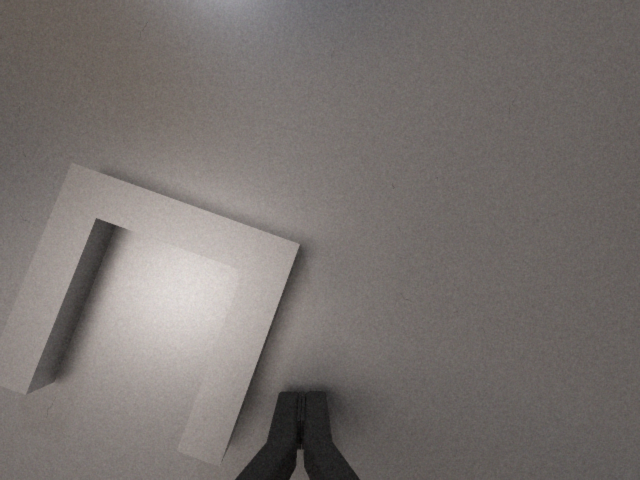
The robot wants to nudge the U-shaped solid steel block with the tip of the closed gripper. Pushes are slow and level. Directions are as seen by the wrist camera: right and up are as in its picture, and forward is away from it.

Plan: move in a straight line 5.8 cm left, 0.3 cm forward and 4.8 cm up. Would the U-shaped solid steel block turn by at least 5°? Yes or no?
No

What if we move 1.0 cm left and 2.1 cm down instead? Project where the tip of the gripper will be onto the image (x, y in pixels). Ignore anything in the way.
(281, 450)
